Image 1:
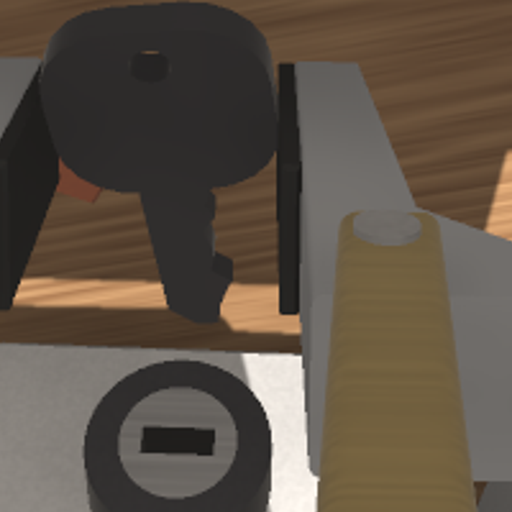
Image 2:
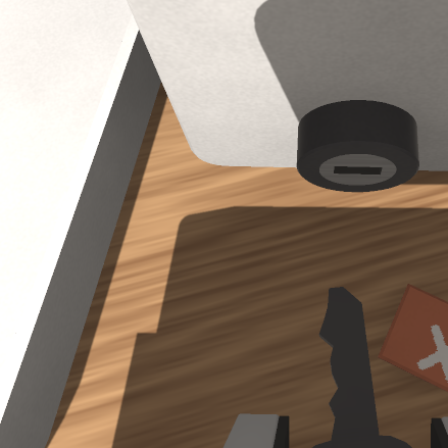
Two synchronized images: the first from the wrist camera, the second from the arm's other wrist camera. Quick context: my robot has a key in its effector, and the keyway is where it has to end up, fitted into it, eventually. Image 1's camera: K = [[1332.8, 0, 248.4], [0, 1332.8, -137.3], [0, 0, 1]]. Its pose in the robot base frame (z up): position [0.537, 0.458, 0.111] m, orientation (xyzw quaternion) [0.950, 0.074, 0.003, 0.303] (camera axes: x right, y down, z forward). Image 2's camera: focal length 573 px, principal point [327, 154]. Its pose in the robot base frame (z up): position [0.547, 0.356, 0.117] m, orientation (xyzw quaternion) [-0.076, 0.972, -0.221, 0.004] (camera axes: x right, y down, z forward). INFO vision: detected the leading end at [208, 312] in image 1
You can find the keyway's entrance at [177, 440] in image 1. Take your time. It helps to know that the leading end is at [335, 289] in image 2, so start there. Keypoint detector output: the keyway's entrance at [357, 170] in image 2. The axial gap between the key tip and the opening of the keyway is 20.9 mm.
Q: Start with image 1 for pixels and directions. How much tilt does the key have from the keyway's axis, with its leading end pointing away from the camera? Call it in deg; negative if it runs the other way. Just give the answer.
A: 1

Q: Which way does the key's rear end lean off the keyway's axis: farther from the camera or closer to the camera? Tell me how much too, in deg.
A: 1 deg closer

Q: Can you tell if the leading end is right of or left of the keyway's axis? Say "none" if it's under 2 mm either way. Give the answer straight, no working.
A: right

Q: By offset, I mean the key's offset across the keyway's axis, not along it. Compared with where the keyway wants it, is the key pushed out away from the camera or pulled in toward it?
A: Pushed out

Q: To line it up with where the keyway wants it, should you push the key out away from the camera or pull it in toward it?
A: Pull in

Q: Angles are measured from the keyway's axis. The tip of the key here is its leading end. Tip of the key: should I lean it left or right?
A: Left.

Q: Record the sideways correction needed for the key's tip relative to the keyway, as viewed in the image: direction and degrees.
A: Left, 7°

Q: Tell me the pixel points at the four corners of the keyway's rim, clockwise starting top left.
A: [142, 426], [215, 428], [213, 455], [139, 452]

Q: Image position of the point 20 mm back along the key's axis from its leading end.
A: [182, 193]

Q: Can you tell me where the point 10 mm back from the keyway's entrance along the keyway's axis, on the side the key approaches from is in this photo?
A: [175, 390]

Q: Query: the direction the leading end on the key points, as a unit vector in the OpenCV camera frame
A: [0.11, 0.80, 0.59]

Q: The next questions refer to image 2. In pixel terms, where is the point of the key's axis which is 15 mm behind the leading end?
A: [346, 384]

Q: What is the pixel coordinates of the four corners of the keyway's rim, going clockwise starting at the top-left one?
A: [334, 166], [382, 167], [380, 174], [333, 173]

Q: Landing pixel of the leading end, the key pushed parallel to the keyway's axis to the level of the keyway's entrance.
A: [336, 175]

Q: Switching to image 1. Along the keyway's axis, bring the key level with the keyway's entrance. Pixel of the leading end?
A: [210, 422]

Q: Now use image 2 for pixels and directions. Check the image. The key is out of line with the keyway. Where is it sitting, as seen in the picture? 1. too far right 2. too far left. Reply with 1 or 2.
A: 2
